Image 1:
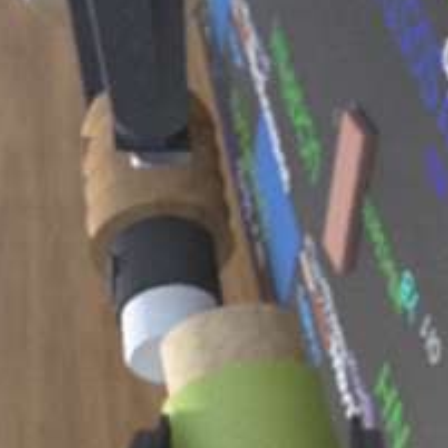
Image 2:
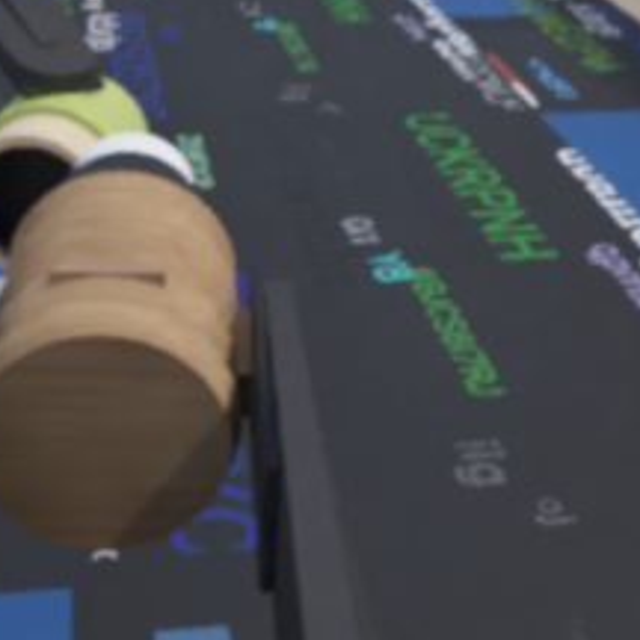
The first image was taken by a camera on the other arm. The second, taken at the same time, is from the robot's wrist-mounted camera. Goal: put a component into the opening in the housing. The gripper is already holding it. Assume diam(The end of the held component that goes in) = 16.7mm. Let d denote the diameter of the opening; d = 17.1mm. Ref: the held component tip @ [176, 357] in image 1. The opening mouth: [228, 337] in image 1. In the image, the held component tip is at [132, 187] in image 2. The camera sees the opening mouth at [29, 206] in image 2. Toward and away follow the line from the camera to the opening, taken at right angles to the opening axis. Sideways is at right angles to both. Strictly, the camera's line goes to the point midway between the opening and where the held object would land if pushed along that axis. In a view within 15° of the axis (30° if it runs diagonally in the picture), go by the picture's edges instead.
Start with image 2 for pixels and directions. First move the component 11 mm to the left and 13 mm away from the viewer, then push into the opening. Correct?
Not yet. Tilt the component's rear end 9 deg to the left, pivoting on its tip. Then make that move, and push it straight in.
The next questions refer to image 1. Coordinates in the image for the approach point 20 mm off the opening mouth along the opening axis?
[203, 230]
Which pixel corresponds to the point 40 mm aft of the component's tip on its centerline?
[155, 184]
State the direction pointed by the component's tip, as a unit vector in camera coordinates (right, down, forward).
[0.18, 0.83, -0.53]
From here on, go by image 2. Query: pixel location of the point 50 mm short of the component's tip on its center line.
[106, 406]
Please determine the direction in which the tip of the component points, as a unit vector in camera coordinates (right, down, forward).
[-0.01, -0.37, 0.93]
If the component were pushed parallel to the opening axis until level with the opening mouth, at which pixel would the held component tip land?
[138, 174]
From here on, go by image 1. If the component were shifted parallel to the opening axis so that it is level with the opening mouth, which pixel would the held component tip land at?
[182, 385]
